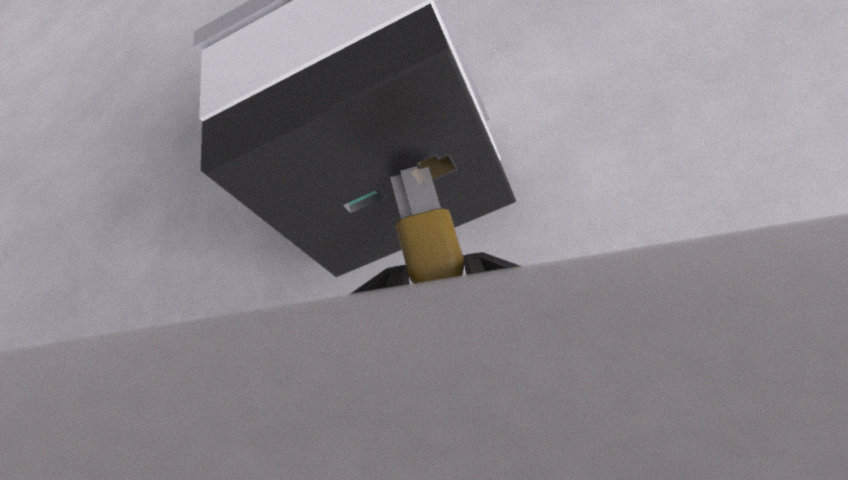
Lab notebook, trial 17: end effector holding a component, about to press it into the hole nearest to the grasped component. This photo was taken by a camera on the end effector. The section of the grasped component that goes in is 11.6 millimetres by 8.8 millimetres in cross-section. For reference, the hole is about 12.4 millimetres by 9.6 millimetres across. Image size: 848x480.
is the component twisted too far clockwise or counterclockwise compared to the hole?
clockwise
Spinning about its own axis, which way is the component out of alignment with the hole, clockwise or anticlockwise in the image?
It's out clockwise.
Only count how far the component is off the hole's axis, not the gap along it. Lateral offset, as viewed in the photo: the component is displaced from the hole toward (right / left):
Left
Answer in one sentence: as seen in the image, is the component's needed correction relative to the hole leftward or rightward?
Its needed correction is rightward.
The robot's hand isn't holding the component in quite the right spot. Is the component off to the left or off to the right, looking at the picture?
It's off to the left.
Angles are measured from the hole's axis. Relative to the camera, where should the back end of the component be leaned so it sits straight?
Toward the camera
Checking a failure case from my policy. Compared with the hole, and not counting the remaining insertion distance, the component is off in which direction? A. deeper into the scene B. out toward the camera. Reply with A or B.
B
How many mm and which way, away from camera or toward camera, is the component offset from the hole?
3 mm toward the camera.
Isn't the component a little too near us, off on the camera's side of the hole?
Yes
